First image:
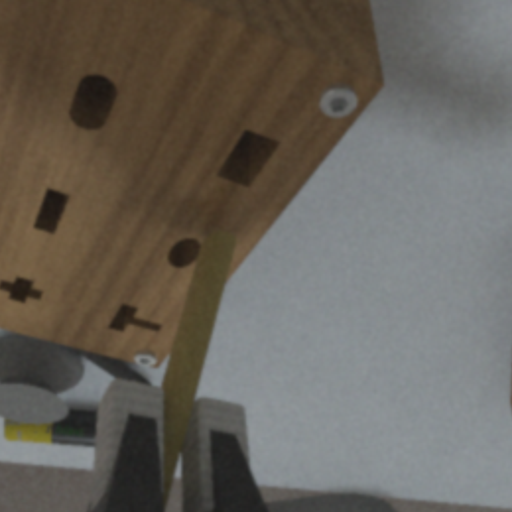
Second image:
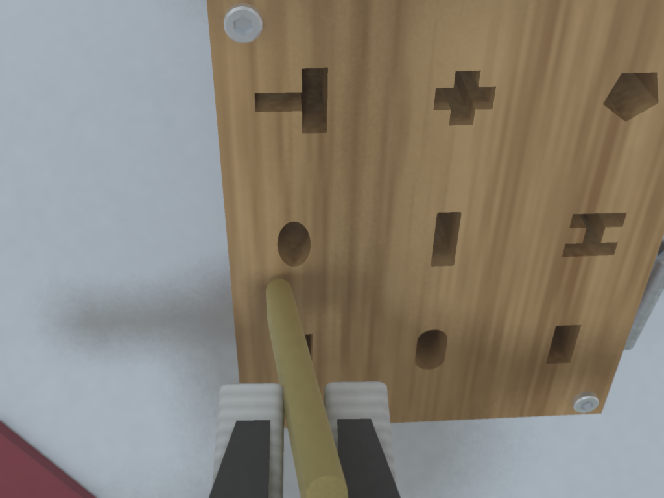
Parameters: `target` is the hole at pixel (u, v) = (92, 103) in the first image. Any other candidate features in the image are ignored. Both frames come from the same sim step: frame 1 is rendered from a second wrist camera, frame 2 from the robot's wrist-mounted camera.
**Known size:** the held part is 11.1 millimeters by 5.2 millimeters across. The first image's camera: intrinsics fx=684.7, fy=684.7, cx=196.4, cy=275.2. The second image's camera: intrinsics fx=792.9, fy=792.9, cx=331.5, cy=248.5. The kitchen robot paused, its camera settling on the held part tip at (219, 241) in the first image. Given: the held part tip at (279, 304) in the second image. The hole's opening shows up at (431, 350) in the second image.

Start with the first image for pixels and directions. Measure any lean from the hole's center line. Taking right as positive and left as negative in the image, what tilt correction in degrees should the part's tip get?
-10°
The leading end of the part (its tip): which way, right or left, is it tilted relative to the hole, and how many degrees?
Right, 10°
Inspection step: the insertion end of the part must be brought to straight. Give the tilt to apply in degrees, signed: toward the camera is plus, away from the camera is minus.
-17°
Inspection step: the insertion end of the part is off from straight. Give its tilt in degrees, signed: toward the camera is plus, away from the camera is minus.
17°
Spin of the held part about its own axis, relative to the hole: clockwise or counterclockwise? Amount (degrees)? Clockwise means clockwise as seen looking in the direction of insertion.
0 degrees
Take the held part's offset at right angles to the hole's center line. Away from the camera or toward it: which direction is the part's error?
Away from the camera.
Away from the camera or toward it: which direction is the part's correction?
Toward the camera.
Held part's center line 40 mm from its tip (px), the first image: (166, 432)
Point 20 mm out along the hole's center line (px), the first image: (73, 185)
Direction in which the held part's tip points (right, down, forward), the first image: [0.26, -0.90, 0.36]
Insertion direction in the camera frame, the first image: [0.06, -0.80, 0.60]
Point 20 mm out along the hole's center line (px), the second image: (447, 421)
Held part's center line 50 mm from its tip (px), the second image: (312, 447)
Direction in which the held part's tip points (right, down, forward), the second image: [-0.15, -0.34, 0.93]
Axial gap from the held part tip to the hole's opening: 4.2 mm
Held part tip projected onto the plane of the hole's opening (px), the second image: (279, 290)
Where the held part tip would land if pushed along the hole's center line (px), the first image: (220, 225)
